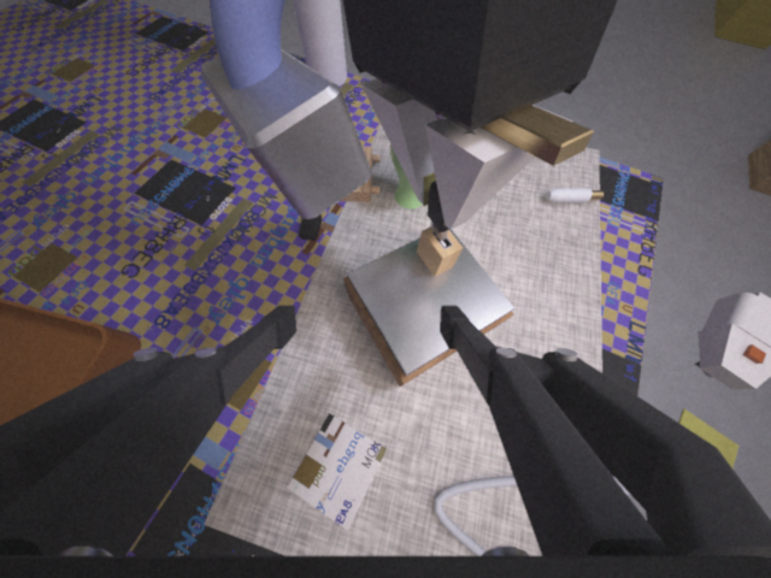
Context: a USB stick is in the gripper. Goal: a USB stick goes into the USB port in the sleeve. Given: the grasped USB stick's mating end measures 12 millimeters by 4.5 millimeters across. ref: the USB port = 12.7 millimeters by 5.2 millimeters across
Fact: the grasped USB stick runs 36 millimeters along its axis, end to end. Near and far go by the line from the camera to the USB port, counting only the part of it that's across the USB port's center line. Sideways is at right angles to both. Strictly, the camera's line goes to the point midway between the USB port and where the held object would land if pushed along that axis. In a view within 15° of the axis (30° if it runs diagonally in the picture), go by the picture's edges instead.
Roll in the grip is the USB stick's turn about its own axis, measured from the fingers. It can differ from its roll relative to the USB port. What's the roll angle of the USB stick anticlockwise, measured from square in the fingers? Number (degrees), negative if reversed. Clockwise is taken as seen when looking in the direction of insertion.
-4
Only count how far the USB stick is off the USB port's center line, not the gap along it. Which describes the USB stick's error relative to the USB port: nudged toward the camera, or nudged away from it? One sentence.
It's nudged away from the camera.
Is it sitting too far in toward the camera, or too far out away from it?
Too far out away from it
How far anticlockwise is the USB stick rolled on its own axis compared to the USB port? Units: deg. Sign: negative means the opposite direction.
-3
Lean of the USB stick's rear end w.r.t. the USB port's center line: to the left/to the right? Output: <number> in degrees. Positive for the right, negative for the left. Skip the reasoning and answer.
-7
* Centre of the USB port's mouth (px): [442, 238]
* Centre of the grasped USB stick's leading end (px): [438, 232]
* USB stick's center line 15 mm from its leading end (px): [440, 217]
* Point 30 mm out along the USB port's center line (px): [454, 205]
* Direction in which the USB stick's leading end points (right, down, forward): [0.11, 0.38, 0.92]
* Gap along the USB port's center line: 1.4 mm
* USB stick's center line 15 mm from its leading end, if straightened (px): [444, 216]
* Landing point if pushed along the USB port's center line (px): [438, 233]
